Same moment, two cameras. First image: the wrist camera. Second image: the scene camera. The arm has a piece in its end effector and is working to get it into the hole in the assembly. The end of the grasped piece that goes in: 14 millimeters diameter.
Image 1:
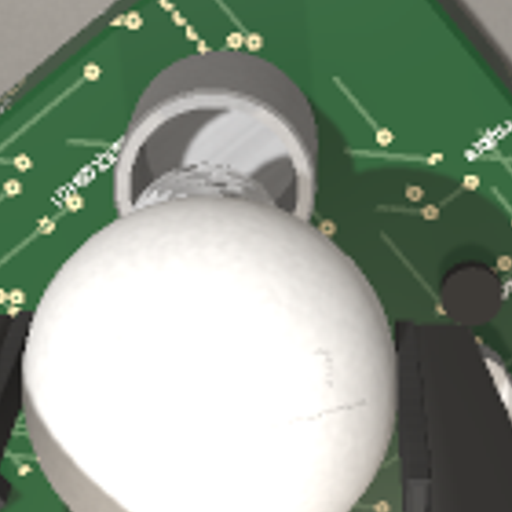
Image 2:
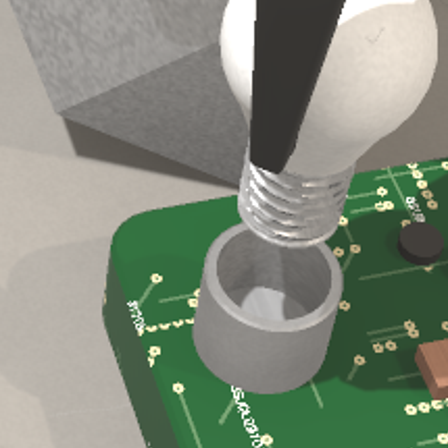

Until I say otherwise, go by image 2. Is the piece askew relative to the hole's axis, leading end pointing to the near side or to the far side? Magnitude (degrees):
5° to the near side

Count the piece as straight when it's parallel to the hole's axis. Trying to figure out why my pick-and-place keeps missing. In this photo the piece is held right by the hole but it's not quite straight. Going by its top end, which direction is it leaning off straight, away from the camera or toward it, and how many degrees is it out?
Away from the camera, 5°
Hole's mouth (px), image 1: (213, 188)
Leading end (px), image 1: (204, 237)
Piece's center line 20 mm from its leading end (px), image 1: (208, 328)
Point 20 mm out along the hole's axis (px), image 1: (197, 266)
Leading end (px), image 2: (288, 211)
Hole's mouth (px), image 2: (274, 272)
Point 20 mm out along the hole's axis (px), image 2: (295, 178)
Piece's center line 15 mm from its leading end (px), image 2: (307, 130)
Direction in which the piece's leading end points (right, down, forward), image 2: [-0.08, 0.76, 0.64]
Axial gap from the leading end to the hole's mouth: 13 mm
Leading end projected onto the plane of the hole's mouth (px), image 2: (274, 271)
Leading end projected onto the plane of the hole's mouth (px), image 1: (215, 188)

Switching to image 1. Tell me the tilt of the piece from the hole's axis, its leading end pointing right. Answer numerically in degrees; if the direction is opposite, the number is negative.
-5

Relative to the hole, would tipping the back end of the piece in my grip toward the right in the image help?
No
